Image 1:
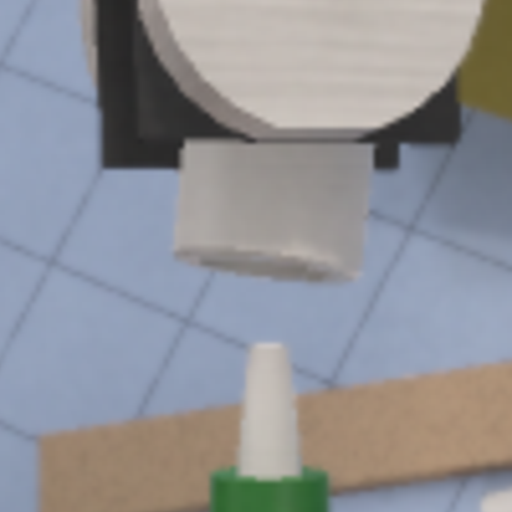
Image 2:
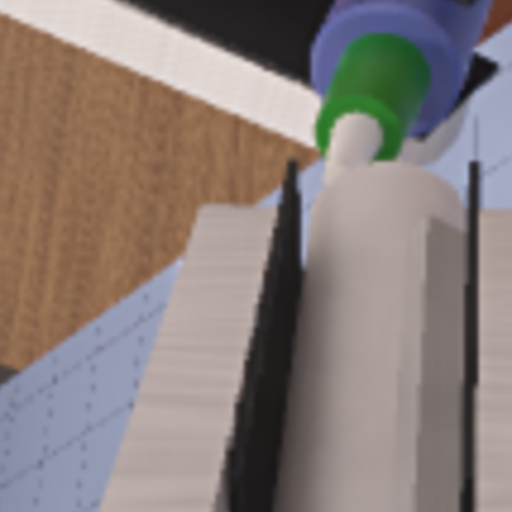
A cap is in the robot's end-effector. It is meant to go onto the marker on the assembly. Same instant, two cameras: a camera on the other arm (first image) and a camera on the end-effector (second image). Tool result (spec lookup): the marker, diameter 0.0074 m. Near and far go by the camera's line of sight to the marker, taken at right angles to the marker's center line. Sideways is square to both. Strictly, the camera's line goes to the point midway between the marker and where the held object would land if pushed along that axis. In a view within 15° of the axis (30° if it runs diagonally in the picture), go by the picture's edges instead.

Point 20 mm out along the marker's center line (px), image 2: (274, 326)
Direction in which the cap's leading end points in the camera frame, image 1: [-0.11, 0.99, 0.05]

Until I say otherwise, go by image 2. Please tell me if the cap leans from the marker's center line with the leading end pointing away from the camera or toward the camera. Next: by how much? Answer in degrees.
Toward, 5.6°

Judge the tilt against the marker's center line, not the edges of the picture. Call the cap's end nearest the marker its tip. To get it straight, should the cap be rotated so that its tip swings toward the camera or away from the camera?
Away from the camera
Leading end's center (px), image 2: (389, 222)

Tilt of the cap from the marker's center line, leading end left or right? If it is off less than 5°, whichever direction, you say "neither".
Left

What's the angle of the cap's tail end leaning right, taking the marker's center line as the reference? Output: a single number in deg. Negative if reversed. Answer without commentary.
10.0
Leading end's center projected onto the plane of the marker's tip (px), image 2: (399, 195)
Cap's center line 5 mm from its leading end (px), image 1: (275, 181)
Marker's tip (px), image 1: (268, 345)
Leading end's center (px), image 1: (266, 269)
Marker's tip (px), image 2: (338, 179)

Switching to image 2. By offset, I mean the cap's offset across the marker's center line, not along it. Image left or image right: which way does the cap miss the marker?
Image right

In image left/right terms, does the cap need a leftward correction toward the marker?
Yes
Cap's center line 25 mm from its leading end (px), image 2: (371, 479)
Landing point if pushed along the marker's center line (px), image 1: (267, 339)

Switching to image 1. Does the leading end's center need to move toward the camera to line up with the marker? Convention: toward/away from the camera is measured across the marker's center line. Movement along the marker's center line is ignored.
Yes

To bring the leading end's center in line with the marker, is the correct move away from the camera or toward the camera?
Toward
